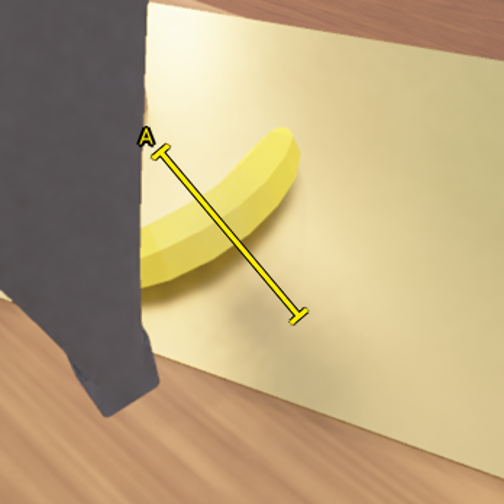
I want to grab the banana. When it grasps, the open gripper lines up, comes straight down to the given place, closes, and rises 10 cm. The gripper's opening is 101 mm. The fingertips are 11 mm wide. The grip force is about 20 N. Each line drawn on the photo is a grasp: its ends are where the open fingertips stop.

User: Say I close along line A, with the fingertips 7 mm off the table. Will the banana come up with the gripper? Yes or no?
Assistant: Yes
